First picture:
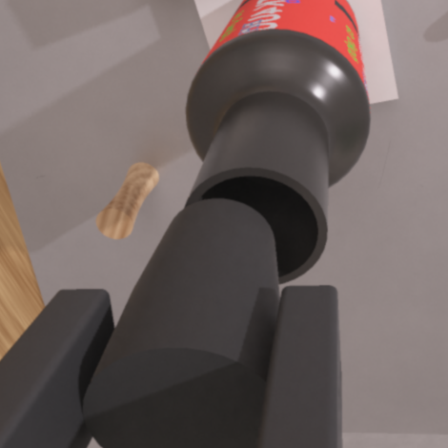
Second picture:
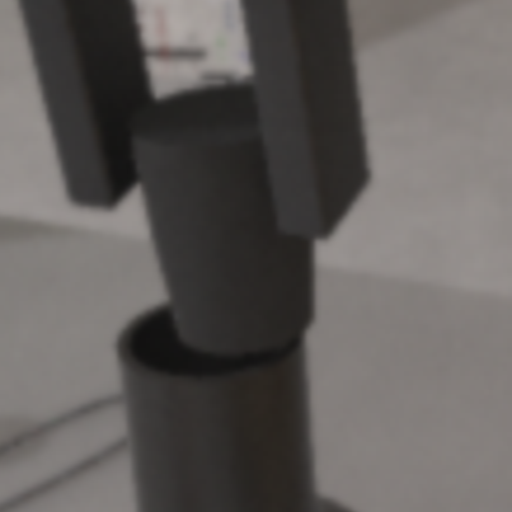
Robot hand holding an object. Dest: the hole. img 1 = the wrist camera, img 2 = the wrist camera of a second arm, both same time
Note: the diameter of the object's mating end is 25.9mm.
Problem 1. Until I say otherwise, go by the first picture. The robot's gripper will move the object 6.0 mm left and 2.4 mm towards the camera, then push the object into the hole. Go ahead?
Not yet. That move goes the wrong way. Swing the object's back end 3° left, pivoting on its leading end. Shift the object 6.0 mm right and 2.4 mm towards the camera. Then guide it straight in.

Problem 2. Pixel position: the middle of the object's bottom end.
[220, 243]

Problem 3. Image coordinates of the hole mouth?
[254, 230]

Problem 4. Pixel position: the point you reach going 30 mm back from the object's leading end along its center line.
[192, 377]

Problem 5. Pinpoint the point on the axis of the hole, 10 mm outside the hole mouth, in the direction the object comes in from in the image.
[247, 264]

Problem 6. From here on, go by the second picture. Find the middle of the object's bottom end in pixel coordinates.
[247, 321]

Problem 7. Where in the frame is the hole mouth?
[211, 335]

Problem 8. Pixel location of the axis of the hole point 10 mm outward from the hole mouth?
[206, 281]

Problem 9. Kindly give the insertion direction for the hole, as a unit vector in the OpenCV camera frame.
[-0.02, 0.91, 0.41]

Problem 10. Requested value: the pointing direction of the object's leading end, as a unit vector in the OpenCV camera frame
[0.03, 0.92, 0.39]

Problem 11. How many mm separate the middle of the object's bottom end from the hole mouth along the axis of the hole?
3.4 mm

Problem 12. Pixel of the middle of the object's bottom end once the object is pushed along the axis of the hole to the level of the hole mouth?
[248, 339]

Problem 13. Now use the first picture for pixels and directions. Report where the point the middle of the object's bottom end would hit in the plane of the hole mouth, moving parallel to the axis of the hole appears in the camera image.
[223, 232]

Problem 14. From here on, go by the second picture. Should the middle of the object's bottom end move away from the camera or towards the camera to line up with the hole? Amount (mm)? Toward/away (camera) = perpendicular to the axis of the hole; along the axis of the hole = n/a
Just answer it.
Away, 2.8 mm

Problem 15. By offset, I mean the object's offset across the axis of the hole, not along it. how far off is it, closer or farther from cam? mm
closer, 2.8 mm
